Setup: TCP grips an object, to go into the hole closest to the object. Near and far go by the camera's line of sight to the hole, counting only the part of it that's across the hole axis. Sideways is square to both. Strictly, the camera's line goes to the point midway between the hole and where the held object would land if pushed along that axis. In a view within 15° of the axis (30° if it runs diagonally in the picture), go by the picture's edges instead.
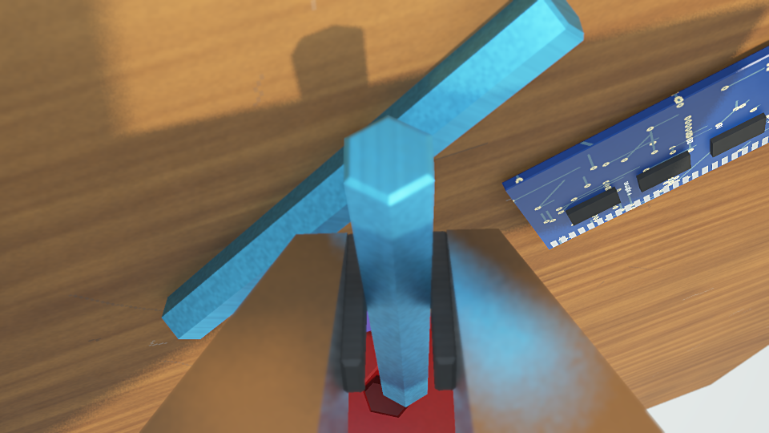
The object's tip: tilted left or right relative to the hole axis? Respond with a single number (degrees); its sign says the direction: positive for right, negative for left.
7
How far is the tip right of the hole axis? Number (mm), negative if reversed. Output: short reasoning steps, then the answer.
Tip at [405, 382], hole at [388, 390]
Gap along the axis ≈ 8.3 mm
Pushed straight in, it lands at [397, 396]
Its miss has a component of 10.9 px right
Scale that way ≈ 5.73 px/mm
Offset = 10.9 / 5.73 = 1.9 mm
So: 1.9
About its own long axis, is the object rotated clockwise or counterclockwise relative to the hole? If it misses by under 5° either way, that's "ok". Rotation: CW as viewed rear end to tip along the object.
clockwise
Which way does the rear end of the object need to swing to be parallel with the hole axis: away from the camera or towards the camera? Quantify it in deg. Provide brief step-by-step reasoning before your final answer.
Tip at [405, 382]
50 mm back along its center line: [396, 272]
If it were straight, that would be at [474, 249]
The difference has a component of 51.1 px towards the camera
At about 7.98 px/mm, that's 51.1 / 7.98 = 6.4 mm
Its rear end leans asin(6.4 / 50) = 7° that way, so its tip points away from the camera
So: 7° away
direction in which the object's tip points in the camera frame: [0.04, 0.43, 0.90]
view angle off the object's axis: 14°
